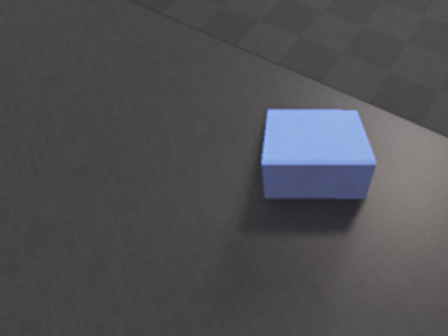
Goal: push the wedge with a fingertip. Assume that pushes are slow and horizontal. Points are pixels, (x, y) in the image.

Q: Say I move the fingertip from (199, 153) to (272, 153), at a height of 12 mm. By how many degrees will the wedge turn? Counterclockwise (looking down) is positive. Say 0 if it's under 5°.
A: 0
